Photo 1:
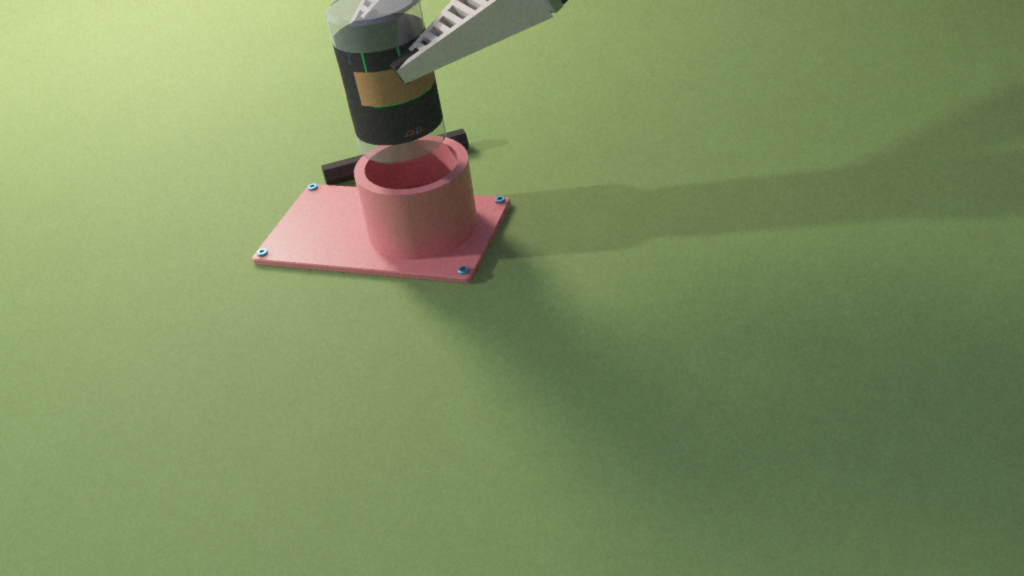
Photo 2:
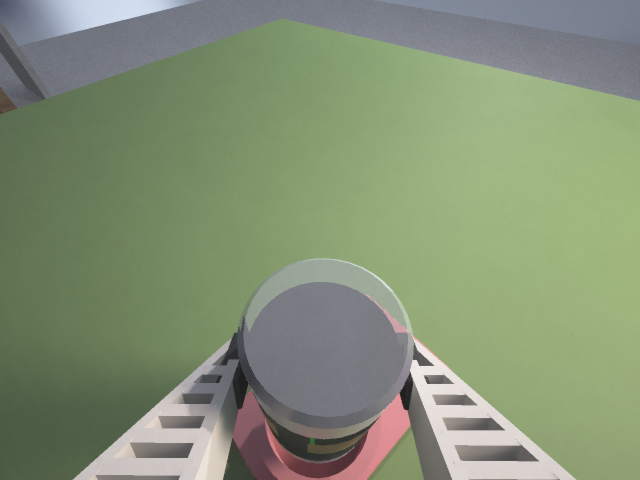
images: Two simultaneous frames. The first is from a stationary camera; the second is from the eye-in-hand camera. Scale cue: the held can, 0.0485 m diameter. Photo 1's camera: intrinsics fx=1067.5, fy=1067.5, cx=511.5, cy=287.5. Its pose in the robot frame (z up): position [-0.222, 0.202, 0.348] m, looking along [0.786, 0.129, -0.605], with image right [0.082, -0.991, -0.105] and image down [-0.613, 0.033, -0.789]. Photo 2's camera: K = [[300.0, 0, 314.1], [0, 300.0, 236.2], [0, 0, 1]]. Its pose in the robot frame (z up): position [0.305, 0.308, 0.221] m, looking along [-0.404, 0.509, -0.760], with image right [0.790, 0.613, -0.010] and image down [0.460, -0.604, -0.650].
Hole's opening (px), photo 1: (411, 163)
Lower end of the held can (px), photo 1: (403, 142)
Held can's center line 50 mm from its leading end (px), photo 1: (384, 59)
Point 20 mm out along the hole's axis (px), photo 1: (405, 132)
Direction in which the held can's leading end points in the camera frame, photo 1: [0.14, 0.79, 0.59]
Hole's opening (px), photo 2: (317, 411)
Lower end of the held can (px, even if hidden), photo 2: (317, 400)
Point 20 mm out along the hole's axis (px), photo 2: (316, 402)
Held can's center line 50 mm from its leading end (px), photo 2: (321, 363)
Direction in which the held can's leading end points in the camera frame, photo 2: [-0.02, 0.67, 0.75]
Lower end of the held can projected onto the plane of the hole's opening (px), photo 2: (317, 407)
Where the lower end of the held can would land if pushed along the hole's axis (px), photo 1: (407, 164)

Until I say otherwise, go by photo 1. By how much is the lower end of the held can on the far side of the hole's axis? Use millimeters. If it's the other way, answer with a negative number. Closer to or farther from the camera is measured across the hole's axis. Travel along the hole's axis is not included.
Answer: -0.5

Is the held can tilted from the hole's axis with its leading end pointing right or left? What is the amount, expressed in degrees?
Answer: Right, 2 degrees

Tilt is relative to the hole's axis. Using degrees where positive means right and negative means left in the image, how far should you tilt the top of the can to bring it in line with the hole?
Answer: 2°

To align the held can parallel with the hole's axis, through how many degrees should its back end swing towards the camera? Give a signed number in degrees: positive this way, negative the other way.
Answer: 1

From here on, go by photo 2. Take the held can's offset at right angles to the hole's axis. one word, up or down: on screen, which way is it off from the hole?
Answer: up
